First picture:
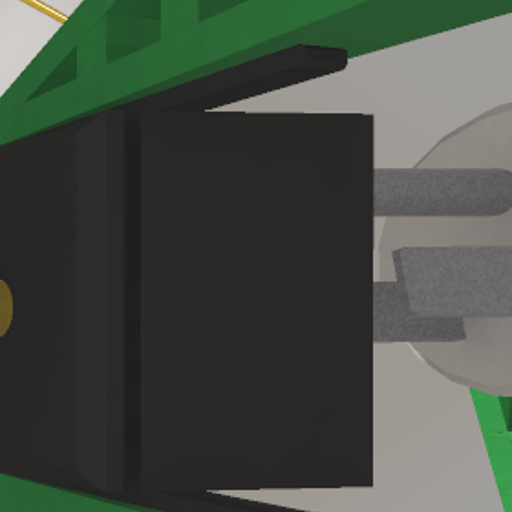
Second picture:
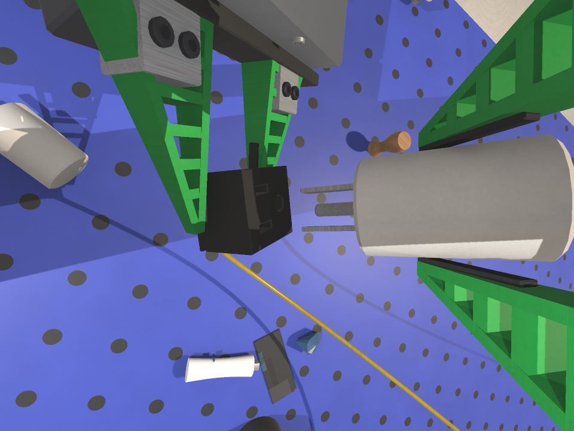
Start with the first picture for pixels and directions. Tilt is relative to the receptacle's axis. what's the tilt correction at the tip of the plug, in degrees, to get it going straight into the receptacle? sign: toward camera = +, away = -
+2°
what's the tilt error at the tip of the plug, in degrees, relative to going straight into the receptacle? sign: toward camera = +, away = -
-2°
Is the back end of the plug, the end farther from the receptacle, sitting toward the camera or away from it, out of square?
Toward the camera
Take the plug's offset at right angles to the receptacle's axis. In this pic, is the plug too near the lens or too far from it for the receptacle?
Too far
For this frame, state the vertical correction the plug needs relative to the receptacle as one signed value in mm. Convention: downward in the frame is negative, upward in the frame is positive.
-5.7 mm
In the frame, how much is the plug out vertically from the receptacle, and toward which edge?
5.7 mm, toward the top edge
